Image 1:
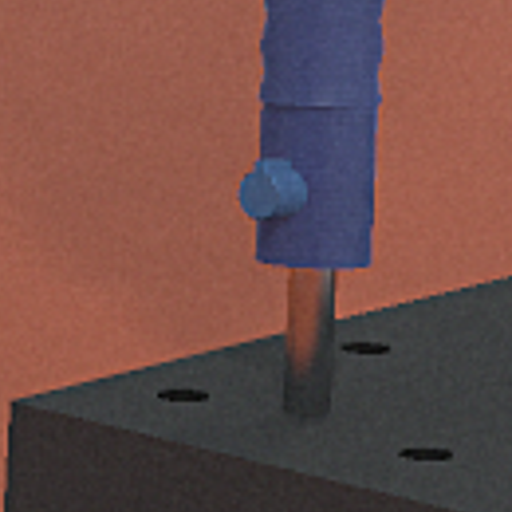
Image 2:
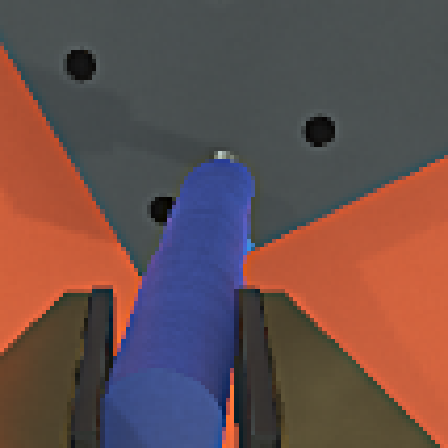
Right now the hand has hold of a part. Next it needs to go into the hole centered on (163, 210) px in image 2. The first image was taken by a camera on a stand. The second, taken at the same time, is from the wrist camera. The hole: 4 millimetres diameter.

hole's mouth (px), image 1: (183, 395)
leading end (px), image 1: (306, 411)
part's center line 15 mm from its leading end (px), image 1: (315, 213)
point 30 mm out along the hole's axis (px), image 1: (207, 7)
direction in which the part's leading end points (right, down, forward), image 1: [-0.05, 1.00, 0.02]
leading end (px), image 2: (223, 163)
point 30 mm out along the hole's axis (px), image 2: (161, 303)
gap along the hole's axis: 0 mm
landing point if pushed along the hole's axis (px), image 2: (223, 162)
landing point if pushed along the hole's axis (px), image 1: (306, 415)
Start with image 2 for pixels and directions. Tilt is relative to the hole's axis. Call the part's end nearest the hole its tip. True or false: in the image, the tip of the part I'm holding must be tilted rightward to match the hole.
False
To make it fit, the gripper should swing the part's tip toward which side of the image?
Left
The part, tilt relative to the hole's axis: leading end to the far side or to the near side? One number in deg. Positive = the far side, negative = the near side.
+1
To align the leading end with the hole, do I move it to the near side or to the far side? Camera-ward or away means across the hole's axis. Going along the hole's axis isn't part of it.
far side
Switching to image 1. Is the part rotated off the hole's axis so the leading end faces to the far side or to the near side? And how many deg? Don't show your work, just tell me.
near side, 6°
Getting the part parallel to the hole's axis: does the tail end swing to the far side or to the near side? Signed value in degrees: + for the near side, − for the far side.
+6
